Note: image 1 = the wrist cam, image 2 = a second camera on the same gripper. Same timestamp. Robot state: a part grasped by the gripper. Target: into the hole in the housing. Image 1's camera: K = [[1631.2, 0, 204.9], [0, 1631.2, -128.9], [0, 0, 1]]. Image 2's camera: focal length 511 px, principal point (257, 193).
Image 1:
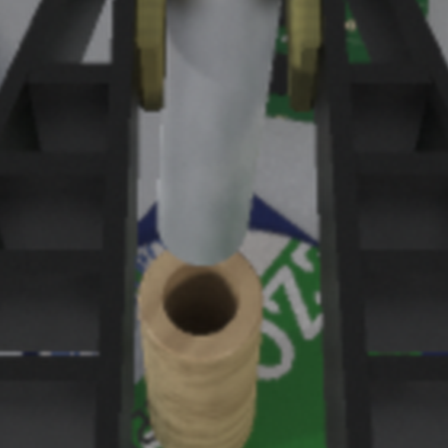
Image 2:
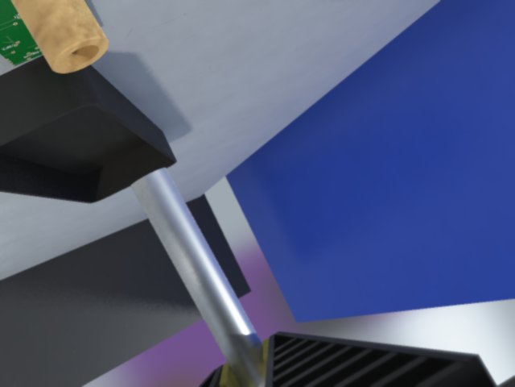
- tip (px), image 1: (202, 222)
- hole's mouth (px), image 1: (200, 297)
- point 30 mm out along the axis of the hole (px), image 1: (200, 214)
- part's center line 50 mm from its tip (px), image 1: (221, 13)
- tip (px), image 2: (148, 177)
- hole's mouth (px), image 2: (81, 56)
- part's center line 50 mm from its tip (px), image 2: (238, 340)
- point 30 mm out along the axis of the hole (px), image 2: (136, 149)
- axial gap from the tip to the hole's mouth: 39 mm
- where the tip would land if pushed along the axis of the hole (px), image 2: (74, 52)
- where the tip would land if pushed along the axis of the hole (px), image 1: (203, 331)
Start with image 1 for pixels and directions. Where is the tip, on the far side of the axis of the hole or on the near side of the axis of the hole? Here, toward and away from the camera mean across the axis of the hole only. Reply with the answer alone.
near side
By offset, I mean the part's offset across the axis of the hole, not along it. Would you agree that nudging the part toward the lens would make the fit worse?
Yes
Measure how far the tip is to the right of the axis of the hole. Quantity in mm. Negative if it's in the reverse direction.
0
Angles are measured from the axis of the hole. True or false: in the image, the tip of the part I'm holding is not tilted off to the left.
False
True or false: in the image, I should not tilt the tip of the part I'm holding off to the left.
True
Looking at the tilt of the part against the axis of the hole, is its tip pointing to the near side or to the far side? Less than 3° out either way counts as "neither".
neither
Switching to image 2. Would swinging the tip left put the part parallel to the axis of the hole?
yes
